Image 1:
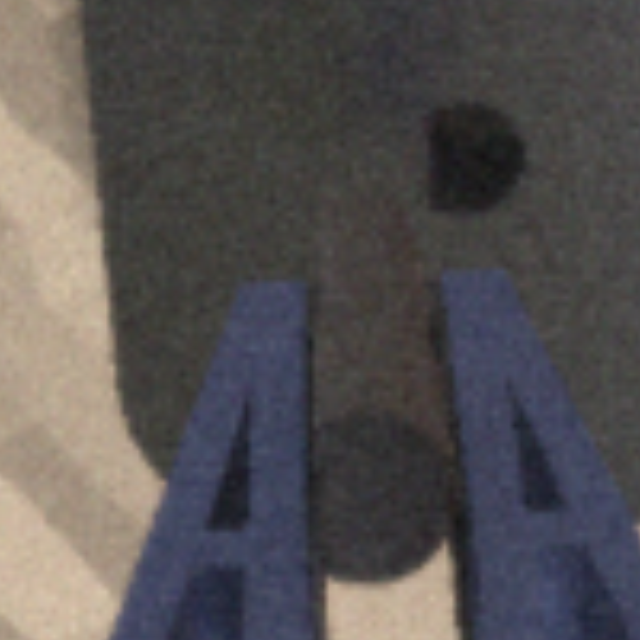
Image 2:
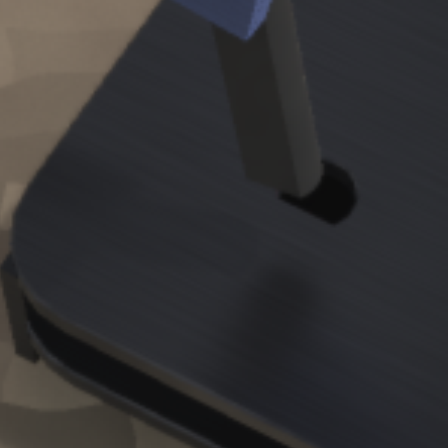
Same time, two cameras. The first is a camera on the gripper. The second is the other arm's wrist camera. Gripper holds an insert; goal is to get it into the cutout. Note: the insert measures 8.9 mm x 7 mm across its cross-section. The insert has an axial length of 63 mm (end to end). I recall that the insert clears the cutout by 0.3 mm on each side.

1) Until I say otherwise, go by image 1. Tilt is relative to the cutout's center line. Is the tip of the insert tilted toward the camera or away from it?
away
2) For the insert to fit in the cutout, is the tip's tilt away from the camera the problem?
Yes
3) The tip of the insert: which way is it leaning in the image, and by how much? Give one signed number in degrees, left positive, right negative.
3°
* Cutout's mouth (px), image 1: (465, 160)
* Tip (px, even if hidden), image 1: (355, 237)
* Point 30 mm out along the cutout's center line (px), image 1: (448, 331)
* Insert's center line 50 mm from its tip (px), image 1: (364, 429)
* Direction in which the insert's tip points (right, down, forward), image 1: [-0.05, -0.09, 1.00]
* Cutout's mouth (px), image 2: (317, 192)
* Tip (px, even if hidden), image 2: (284, 176)
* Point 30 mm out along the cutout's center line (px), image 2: (319, 54)
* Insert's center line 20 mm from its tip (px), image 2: (259, 54)
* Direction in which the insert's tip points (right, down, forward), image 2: [0.11, 0.62, 0.78]
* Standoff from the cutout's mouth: 15 mm
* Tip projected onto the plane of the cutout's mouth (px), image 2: (284, 239)
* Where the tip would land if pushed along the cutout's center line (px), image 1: (369, 160)
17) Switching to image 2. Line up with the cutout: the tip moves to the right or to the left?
Right
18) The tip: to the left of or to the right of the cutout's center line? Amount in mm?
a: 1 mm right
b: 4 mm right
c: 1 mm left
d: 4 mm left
d
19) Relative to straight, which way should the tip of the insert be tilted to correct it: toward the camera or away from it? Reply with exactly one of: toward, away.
away
